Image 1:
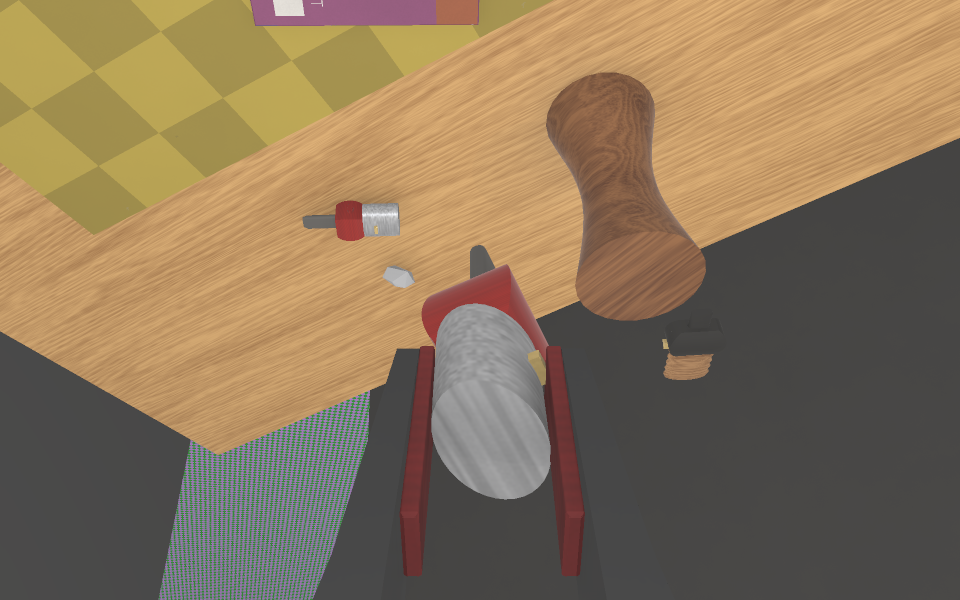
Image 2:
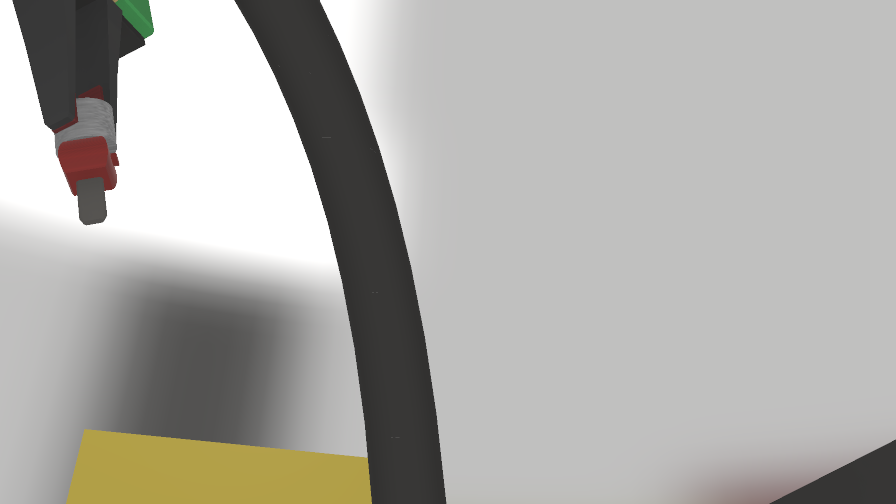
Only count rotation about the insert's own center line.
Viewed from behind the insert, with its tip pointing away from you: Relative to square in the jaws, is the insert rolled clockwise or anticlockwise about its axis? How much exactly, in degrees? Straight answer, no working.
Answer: Anticlockwise, 25°

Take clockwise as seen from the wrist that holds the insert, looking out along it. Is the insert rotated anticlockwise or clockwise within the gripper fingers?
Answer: Anticlockwise

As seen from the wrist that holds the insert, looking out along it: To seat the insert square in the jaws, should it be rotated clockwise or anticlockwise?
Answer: Clockwise

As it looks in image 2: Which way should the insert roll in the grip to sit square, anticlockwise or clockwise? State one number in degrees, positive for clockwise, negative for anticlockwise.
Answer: -25
